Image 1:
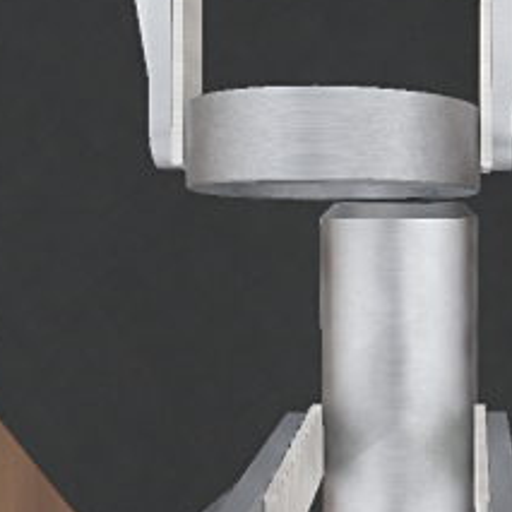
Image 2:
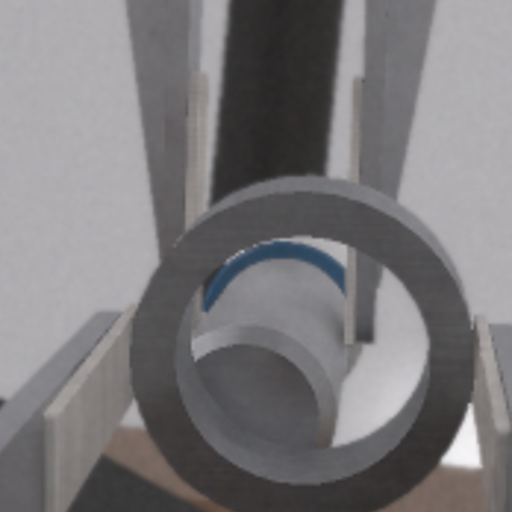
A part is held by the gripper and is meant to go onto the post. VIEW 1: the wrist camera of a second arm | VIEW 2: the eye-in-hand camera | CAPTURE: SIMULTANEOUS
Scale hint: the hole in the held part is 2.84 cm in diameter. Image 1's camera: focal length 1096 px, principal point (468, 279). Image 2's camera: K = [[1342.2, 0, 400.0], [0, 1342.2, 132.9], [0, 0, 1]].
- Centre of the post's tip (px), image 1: (398, 202)
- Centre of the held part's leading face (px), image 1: (335, 191)
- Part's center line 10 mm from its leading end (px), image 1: (335, 116)
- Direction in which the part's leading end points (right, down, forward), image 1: [0.00, 1.00, 0.01]
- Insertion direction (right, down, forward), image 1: [0.00, 1.00, 0.09]
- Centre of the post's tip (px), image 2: (243, 419)
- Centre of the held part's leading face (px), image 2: (309, 334)
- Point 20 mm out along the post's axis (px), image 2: (222, 470)
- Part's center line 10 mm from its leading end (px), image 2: (303, 359)
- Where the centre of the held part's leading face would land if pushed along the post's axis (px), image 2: (310, 331)
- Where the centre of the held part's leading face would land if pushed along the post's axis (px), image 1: (335, 204)
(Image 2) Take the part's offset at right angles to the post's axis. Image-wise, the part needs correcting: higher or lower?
Lower
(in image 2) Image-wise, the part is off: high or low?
High
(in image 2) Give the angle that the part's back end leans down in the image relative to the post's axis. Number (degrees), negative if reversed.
4
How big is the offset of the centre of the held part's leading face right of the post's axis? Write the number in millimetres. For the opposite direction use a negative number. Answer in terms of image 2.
8.1
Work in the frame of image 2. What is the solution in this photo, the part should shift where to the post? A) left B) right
A
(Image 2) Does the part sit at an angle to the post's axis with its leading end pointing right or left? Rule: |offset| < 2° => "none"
none
